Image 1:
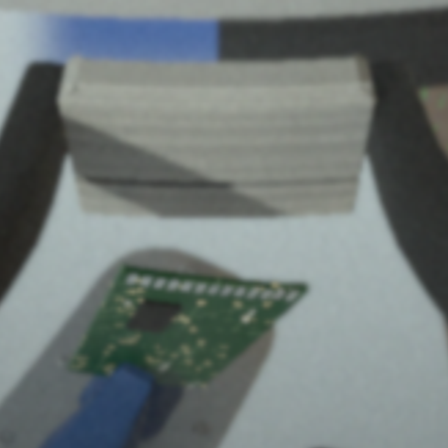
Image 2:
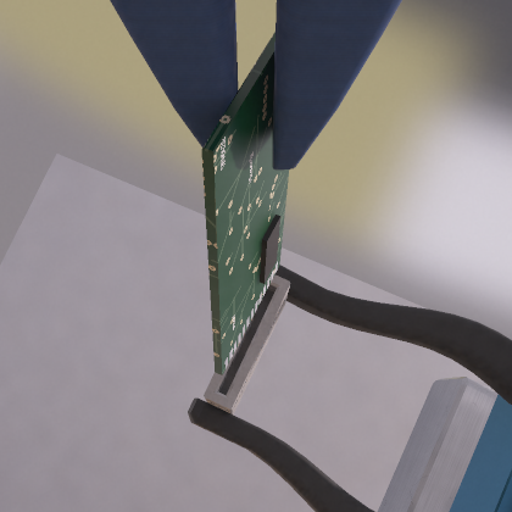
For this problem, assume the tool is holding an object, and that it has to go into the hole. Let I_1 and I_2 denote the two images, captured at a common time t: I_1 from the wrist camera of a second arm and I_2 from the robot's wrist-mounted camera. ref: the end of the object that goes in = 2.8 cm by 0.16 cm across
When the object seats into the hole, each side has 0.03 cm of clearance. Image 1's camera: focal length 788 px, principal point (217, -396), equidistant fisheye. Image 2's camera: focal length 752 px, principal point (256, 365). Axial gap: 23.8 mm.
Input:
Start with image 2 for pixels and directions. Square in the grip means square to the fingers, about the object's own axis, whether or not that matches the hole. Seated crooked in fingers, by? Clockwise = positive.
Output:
+24.5°

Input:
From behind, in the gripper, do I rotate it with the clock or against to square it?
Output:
against

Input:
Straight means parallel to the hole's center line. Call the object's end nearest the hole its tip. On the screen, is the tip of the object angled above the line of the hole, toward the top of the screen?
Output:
No

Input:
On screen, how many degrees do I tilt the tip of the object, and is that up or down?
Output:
16.1°, up

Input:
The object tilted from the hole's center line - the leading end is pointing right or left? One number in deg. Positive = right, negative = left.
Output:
-0.5

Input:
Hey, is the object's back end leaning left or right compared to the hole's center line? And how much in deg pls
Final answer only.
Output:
0.5° right
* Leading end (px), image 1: (217, 280)
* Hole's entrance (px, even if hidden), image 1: (217, 196)
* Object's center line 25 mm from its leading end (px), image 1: (179, 327)
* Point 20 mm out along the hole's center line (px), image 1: (217, 268)
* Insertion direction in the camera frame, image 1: [0.00, -0.98, -0.22]
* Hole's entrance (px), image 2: (247, 338)
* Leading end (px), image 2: (248, 317)
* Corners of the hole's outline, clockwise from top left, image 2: (268, 283), (277, 287), (225, 395), (217, 391)
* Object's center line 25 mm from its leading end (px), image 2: (250, 249)
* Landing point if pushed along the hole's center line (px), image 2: (247, 338)
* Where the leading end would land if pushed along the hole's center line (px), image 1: (217, 196)

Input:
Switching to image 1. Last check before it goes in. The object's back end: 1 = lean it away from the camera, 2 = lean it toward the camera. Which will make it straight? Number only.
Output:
2

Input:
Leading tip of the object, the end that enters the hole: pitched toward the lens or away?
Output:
Toward the lens
